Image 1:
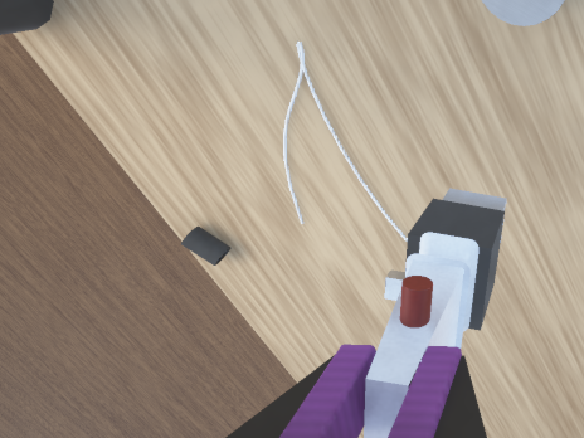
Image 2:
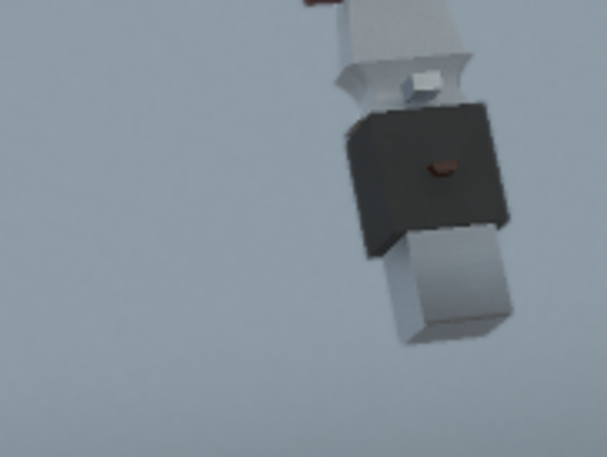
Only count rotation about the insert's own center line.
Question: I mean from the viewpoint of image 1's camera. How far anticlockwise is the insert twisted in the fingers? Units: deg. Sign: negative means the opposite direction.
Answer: -10

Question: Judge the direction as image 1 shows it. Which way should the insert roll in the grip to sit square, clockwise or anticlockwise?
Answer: anticlockwise

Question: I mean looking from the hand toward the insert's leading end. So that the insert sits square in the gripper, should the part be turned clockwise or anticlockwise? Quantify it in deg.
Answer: anticlockwise, 10°

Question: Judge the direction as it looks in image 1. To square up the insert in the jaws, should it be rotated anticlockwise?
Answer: yes
